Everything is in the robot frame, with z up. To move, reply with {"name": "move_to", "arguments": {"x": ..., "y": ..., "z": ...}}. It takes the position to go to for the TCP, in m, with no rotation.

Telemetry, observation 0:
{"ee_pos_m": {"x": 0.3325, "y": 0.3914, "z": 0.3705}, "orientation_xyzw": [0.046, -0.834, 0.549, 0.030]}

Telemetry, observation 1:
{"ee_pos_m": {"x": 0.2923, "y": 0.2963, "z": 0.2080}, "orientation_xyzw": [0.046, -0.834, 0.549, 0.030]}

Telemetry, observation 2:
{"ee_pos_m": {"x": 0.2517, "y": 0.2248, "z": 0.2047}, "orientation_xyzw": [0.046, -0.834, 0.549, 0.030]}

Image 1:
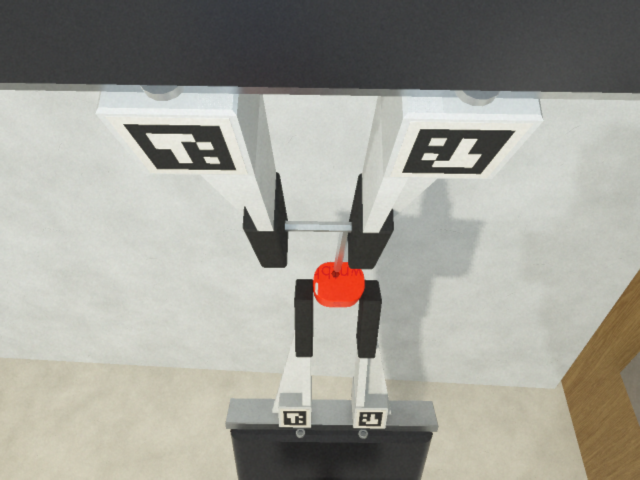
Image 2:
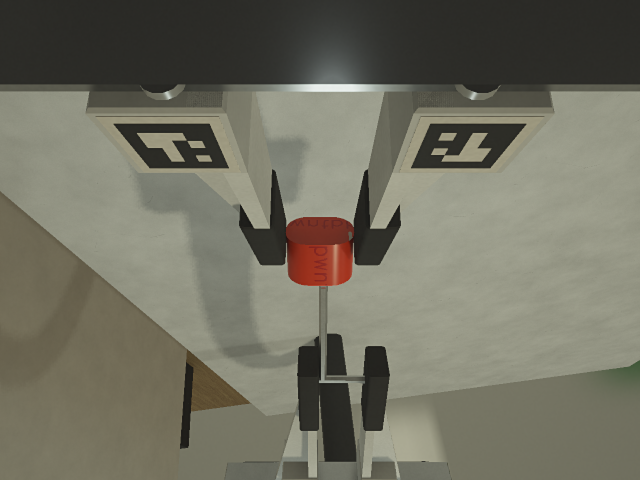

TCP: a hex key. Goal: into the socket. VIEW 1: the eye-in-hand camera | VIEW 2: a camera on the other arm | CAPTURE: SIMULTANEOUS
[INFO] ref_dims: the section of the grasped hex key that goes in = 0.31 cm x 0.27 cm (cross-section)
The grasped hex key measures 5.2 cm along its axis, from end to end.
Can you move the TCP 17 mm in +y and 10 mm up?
{"name": "move_to", "arguments": {"x": 0.2517, "y": 0.2418, "z": 0.2147}}
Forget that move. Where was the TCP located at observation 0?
{"x": 0.3325, "y": 0.3914, "z": 0.3705}
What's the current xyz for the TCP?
{"x": 0.2517, "y": 0.2248, "z": 0.2047}
